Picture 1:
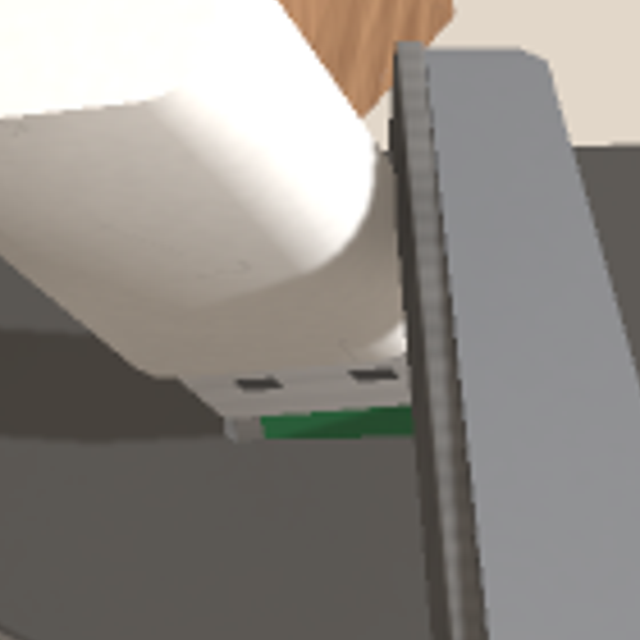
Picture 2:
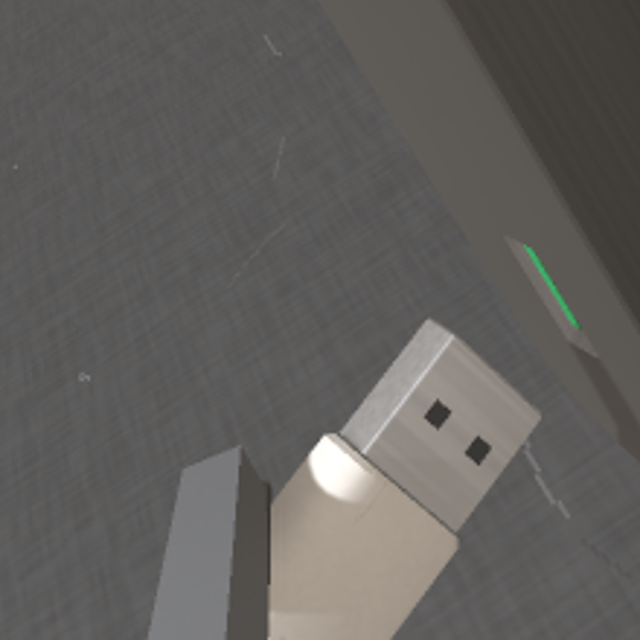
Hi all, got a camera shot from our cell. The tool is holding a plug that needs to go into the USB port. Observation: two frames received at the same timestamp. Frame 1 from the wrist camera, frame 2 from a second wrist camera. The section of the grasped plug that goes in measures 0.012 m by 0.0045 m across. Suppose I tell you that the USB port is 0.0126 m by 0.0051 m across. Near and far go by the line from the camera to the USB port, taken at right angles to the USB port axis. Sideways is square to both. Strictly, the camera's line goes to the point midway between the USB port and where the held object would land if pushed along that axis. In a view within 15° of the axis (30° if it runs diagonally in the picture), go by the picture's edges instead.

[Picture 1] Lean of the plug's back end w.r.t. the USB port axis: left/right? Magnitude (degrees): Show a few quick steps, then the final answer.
Leading end at (346, 364)
30 mm back along its center line: (146, 149)
If it were straight, that would be at (324, 135)
The difference has a component of 179.7 px left
At about 27.65 px/mm, that's 179.7 / 27.65 = 6.5 mm
Its back end leans asin(6.5 / 30) = 13° that way, so its leading end points right
Final answer: 13° left

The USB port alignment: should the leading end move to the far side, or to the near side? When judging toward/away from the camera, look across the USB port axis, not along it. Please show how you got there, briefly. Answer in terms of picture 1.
Picture 1: leading end at (346, 364), USB port at (349, 387)
Picture 2: leading end at (486, 365), USB port at (551, 296)
Let g be the gap along the axis, d the offset away from picture 1's camera, and s the offset to the right in picture 1
s ≈ -0.1 mm
In picture 1 it looks 1.1 mm out along the axis: 0.27 g + 0.96 d = 1.1
In picture 2 it looks 7.7 mm out along the axis: 0.97 g + 0.22 d - 0.13 s = 7.7
Solving: g = 8.2 mm, d = -1.2 mm
Final answer: Far side
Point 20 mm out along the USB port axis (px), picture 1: (338, 262)
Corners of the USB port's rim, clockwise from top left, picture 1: (222, 341), (476, 335), (479, 435), (223, 440)
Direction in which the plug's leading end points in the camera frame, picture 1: [0.30, 0.32, 0.90]
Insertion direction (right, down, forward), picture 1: [0.08, 0.34, 0.94]
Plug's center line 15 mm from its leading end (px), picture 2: (372, 516)
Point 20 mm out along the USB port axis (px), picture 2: (373, 458)
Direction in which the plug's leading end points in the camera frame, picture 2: [0.63, -0.74, 0.22]
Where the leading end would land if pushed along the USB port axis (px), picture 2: (558, 300)
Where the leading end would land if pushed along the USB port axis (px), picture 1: (350, 409)
